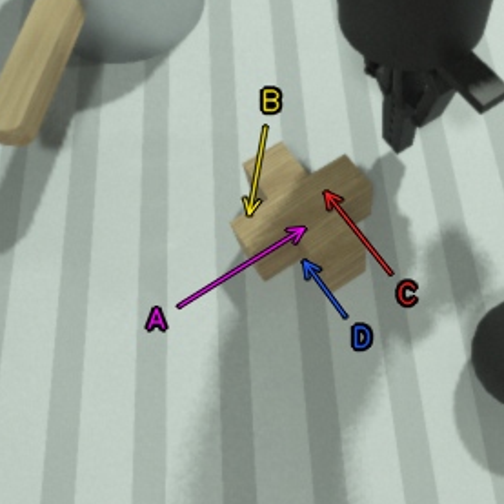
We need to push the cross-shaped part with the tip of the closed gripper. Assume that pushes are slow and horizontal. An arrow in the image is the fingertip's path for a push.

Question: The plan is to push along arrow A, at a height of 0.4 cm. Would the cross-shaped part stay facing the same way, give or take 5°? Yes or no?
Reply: Yes
